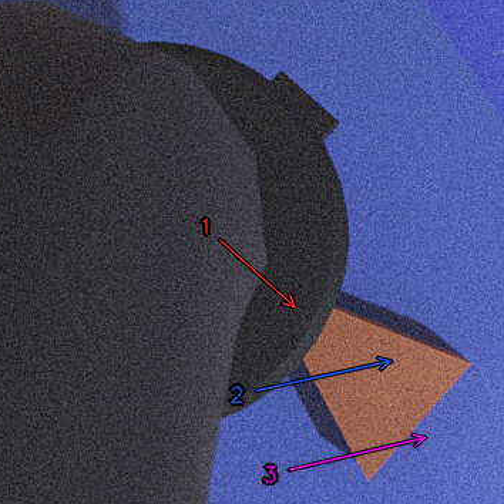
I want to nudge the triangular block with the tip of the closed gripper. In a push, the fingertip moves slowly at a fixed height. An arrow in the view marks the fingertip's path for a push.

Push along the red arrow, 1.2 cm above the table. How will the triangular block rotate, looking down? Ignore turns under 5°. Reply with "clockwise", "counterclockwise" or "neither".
neither
